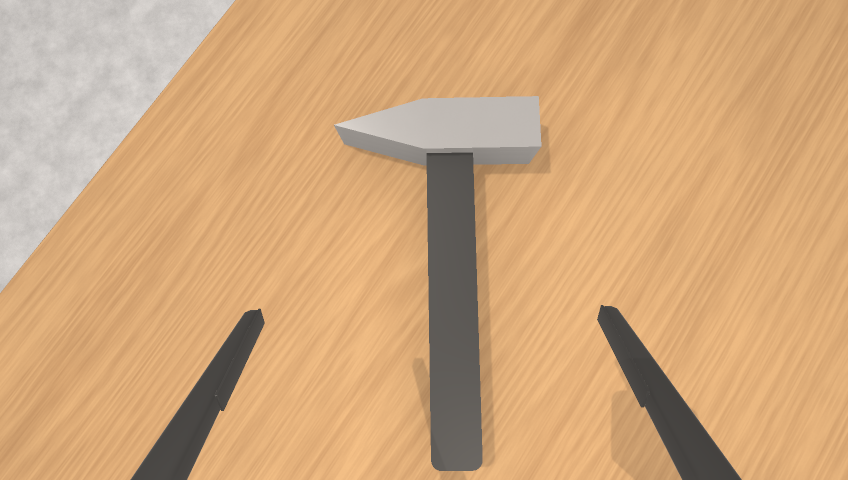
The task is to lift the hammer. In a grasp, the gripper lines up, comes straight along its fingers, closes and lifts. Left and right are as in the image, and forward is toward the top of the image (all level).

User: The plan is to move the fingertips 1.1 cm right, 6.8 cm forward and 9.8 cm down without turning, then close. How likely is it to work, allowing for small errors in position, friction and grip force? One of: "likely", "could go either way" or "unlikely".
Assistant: likely
